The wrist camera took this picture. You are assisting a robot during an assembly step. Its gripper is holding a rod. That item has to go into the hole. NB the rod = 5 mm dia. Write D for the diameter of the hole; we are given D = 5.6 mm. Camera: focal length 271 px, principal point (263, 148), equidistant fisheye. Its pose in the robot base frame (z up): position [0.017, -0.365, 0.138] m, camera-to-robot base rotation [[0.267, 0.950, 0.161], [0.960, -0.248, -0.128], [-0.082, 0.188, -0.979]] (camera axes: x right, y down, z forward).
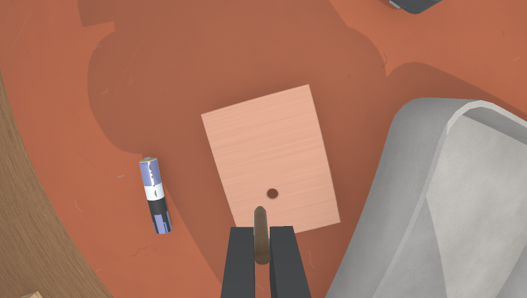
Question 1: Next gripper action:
Swing the rod's back end 6.9° left, pivoting on its tip. Shift the rod 4.3 mm right. Then guide it straight in.
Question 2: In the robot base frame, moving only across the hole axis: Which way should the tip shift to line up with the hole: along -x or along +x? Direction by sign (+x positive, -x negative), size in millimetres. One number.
1.5
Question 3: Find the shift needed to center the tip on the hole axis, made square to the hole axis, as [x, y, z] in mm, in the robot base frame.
[1.5, 4.1, 0.0]
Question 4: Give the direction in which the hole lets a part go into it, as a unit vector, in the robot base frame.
[0.00, 0.00, -1.00]
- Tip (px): (260, 209)
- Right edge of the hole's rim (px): (277, 195)
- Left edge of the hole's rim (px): (266, 193)
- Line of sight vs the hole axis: 20.7°
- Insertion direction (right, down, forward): [0.08, -0.19, 0.98]
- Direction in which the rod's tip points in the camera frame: [-0.03, -0.23, 0.97]
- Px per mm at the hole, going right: 2.0
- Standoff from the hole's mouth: 19.8 mm
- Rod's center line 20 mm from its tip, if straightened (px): (254, 231)
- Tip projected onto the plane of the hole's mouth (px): (263, 193)
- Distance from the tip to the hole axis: 4.3 mm
